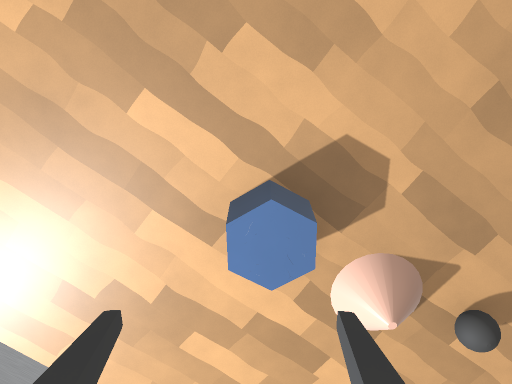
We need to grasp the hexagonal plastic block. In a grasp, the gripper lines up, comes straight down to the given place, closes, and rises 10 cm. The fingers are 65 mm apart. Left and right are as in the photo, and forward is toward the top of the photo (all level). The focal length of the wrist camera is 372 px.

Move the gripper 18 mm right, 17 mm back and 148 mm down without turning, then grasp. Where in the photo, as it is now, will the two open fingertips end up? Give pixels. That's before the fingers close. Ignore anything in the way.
(223, 197) and (317, 197)

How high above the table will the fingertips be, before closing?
23 mm

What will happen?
A finger catches its edge, and pushes it aside.
